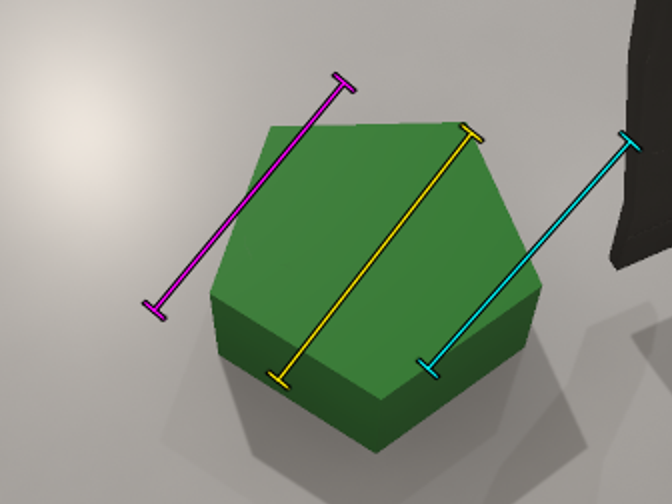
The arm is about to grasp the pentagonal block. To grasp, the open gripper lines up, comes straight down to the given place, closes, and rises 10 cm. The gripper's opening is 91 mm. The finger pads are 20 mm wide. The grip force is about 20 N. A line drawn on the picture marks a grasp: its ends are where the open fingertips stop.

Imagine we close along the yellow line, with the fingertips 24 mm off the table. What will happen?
It's held firmly, and lifts cleanly.
